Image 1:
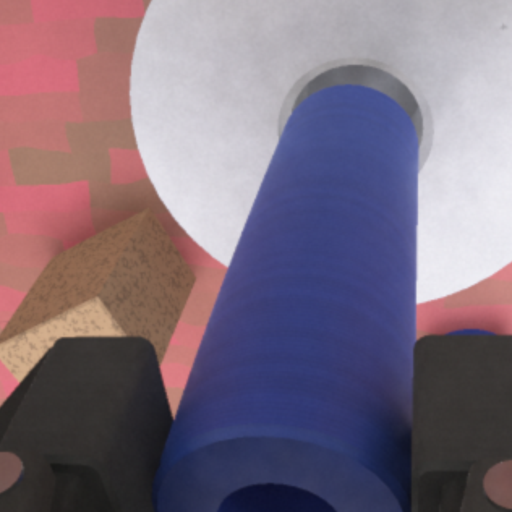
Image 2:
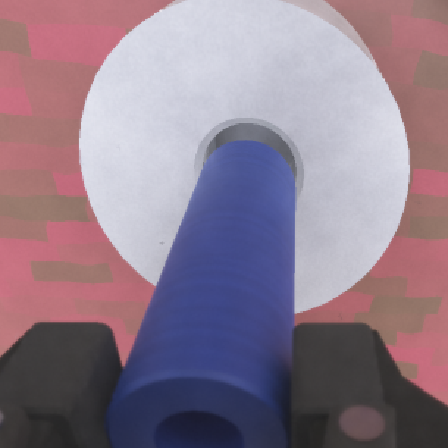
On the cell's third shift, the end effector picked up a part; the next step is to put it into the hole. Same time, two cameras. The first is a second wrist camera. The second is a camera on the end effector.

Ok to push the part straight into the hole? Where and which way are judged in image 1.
Yes. It's lined up and straight, so push it straight in.
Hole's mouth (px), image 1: (355, 131)
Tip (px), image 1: (349, 149)
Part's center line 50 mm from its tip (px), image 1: (315, 318)
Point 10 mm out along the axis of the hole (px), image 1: (350, 153)
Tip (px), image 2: (248, 188)
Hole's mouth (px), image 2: (249, 174)
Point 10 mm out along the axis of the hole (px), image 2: (246, 190)
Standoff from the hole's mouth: 9 mm
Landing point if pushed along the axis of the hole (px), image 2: (250, 175)
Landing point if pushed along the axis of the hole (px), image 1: (353, 130)

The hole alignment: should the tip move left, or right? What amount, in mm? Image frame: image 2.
0 mm
